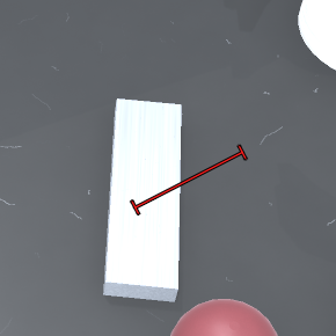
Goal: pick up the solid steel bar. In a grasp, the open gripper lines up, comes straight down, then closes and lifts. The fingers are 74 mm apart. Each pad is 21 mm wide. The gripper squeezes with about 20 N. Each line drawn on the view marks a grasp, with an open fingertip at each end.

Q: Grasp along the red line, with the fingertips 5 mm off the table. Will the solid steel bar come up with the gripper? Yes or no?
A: No
